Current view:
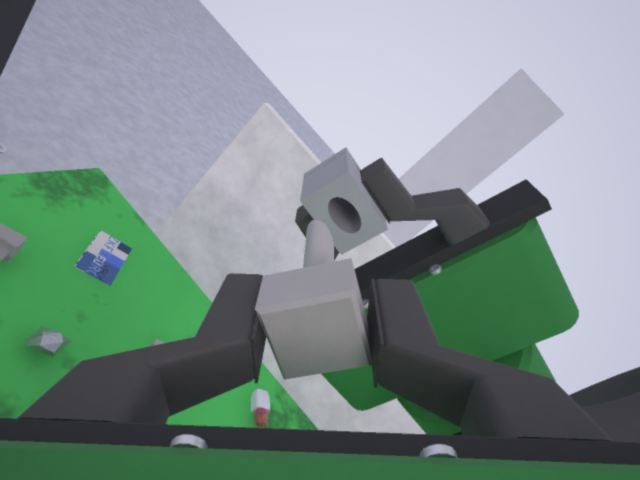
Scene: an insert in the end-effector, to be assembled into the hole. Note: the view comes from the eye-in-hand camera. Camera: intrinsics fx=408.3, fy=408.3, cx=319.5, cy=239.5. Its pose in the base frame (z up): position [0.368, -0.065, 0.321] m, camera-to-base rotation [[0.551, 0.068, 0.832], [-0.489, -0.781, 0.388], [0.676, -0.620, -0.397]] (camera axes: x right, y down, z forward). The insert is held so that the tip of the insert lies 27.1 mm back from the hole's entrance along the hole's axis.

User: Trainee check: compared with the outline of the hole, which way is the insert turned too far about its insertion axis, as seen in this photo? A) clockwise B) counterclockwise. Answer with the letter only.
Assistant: A
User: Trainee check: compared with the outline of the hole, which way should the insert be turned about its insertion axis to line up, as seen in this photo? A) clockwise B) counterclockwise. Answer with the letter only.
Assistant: B
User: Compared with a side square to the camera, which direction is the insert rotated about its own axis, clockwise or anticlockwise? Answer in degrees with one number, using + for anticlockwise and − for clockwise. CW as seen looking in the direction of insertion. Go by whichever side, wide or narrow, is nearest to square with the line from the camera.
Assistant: +15.9
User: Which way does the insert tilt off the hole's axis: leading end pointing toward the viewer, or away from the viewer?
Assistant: away
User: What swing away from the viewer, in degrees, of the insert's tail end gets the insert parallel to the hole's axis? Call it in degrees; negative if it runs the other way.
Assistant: +2.7
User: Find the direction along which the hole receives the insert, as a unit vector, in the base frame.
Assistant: [0.69, 0.73, 0.00]
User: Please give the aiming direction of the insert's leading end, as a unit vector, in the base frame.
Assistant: [0.71, 0.70, -0.04]
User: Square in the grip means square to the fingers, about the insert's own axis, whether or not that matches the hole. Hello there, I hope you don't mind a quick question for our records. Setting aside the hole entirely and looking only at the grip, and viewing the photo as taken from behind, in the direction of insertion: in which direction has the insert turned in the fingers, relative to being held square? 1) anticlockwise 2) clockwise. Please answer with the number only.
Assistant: 1
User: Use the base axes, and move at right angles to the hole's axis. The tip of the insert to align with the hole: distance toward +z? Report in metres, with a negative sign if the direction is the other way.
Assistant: +0.0016
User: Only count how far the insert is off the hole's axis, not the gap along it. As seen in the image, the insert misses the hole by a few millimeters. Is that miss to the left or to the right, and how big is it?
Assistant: To the left, 8.5 mm
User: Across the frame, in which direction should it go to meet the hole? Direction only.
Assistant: right
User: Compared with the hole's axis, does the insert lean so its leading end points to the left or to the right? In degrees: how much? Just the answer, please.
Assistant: left, 0.3 degrees
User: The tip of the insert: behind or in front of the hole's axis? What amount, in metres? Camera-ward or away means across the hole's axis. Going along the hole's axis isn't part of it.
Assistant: in front, 0.0061 m
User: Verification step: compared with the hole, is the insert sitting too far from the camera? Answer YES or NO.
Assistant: NO
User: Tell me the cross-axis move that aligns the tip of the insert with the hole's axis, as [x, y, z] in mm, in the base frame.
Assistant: [7.5, -7.1, 1.6]
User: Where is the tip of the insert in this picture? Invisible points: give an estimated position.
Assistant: [320, 239]
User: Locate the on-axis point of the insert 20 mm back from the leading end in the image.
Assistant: [318, 275]
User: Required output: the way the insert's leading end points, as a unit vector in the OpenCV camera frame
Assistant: [0.02, -0.48, 0.88]
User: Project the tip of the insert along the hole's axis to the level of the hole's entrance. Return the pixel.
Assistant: [321, 201]
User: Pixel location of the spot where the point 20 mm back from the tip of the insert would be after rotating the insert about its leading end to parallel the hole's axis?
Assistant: [318, 278]
